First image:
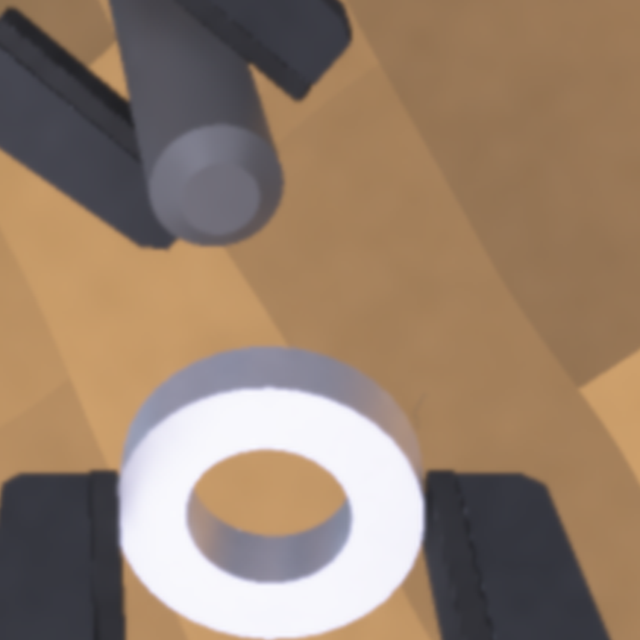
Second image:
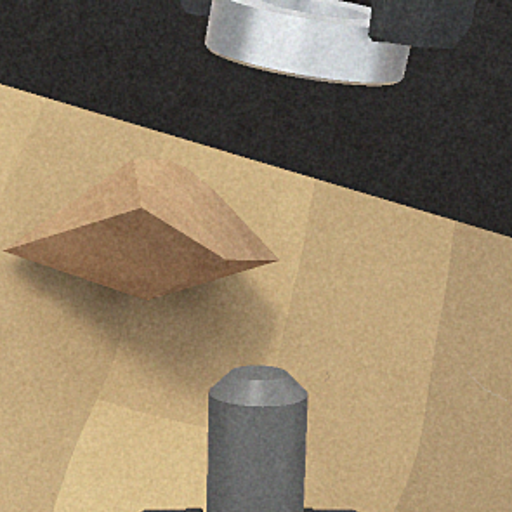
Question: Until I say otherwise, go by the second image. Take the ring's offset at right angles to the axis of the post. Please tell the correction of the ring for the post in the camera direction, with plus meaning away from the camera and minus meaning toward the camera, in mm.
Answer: -2.8 mm

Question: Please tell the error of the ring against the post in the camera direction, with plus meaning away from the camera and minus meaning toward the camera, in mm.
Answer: +2.8 mm

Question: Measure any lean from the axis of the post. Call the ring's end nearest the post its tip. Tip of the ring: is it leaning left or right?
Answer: Left.

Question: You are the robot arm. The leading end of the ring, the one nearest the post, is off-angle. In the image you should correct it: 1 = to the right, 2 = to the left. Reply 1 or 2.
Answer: 1

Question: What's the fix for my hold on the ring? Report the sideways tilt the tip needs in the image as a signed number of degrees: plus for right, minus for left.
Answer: 9°

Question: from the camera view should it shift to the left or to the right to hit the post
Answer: to the left

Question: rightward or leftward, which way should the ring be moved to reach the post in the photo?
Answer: leftward

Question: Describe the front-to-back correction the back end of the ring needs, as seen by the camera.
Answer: Leaning away from the camera

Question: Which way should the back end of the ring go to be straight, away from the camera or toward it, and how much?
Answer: Away from the camera, 4 degrees.
